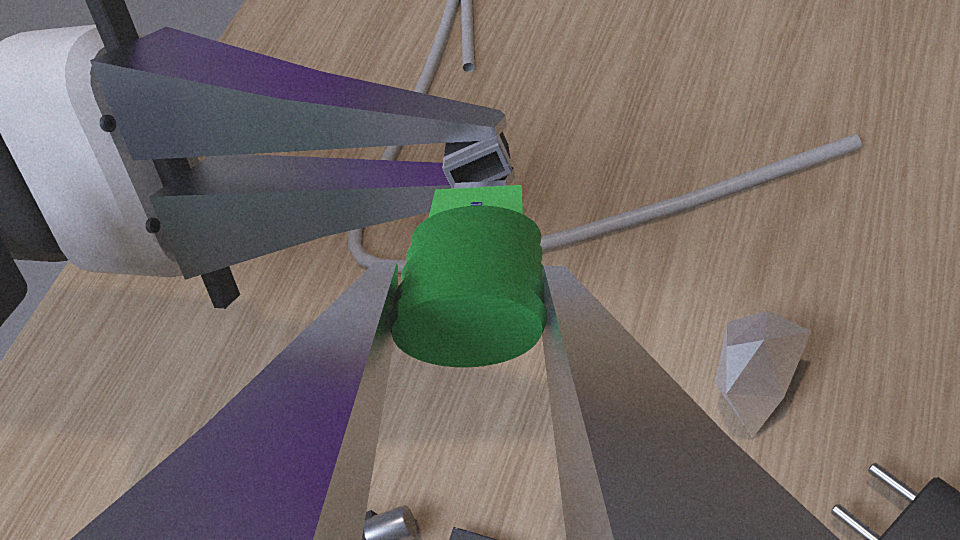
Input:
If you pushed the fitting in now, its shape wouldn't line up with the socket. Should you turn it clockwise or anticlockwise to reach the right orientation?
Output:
Turn it anticlockwise.

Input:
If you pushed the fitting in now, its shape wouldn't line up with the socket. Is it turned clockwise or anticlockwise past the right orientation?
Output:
It's turned clockwise past it.

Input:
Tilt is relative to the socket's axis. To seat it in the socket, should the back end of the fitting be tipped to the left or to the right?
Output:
right

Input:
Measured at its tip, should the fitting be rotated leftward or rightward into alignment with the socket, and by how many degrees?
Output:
Leftward, 2°

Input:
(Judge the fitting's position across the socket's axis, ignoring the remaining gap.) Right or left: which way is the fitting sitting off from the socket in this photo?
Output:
right

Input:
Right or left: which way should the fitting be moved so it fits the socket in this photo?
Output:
left

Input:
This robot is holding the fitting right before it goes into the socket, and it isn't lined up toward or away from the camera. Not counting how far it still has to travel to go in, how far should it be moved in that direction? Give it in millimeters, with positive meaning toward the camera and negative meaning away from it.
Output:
+1.5 mm

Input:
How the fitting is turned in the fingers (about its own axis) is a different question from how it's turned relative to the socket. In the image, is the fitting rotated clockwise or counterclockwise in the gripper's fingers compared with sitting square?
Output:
counterclockwise

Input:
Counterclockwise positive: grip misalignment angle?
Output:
+6°

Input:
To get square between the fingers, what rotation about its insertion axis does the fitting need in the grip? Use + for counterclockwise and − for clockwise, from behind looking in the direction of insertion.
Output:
-6°
